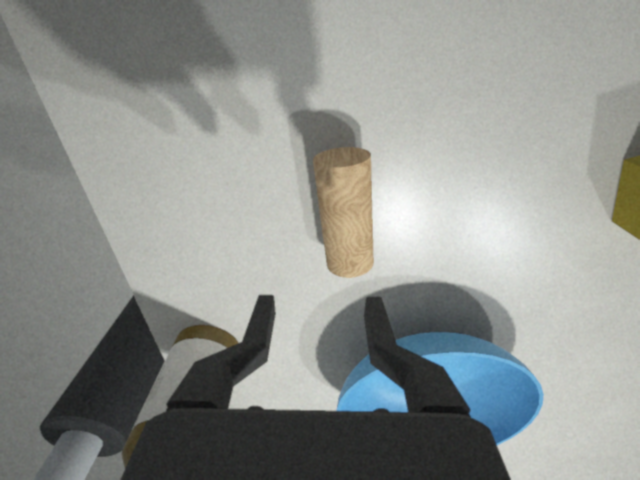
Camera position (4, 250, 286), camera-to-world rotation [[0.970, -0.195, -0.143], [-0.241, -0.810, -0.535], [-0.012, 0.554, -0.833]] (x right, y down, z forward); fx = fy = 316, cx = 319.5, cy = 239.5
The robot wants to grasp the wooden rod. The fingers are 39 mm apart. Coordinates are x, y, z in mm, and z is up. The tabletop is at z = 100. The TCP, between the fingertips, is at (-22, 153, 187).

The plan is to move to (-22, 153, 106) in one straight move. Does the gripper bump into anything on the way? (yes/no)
yes

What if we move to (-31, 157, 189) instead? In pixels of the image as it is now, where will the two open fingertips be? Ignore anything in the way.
(252, 305) and (343, 307)

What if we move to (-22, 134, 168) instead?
(291, 305) and (367, 307)

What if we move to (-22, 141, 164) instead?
(288, 289) and (363, 290)
